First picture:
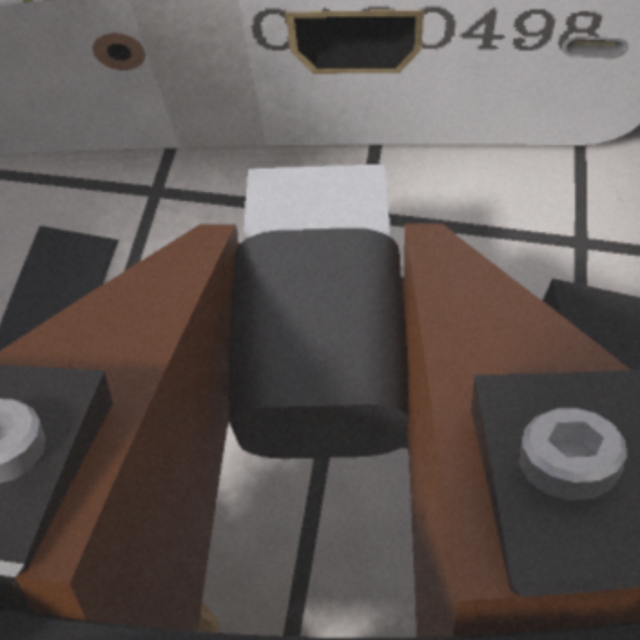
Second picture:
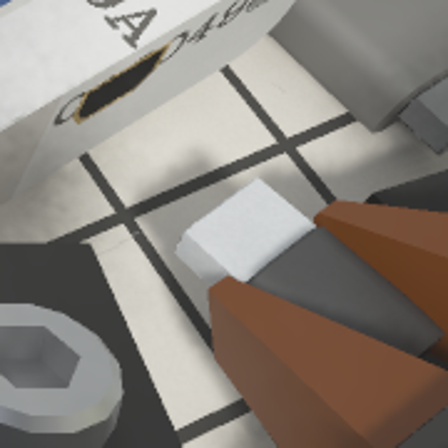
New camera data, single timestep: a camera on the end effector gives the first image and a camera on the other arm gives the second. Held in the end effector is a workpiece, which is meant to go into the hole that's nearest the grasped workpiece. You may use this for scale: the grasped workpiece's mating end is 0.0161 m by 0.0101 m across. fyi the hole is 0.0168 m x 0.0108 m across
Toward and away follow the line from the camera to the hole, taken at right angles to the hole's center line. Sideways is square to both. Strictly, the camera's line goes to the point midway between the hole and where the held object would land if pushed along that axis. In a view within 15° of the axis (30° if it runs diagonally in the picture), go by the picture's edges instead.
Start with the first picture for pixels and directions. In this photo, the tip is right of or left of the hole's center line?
Left
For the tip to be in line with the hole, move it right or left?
Right
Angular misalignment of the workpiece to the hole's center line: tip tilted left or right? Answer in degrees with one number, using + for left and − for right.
2
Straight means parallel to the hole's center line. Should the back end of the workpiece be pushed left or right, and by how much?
Left, 2°
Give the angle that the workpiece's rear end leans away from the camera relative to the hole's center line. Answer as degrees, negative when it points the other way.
-7
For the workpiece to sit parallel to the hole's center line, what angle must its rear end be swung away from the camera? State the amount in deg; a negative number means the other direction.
7
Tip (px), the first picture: (318, 192)
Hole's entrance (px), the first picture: (355, 43)
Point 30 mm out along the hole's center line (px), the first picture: (353, 224)
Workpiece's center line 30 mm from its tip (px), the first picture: (320, 421)
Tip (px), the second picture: (211, 220)
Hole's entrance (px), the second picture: (117, 87)
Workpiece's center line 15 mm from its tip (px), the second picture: (293, 293)
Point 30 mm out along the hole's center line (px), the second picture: (255, 230)
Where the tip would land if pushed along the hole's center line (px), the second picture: (97, 99)
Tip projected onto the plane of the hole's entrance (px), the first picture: (324, 44)
